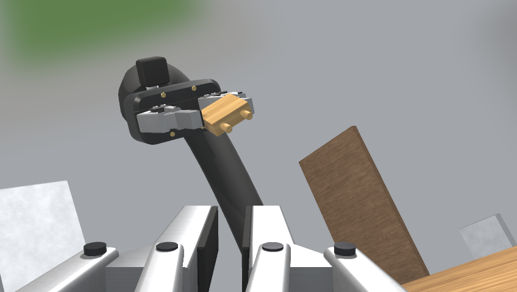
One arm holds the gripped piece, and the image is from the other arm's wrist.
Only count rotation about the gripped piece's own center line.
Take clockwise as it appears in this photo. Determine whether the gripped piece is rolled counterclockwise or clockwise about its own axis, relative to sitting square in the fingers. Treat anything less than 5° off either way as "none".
counterclockwise
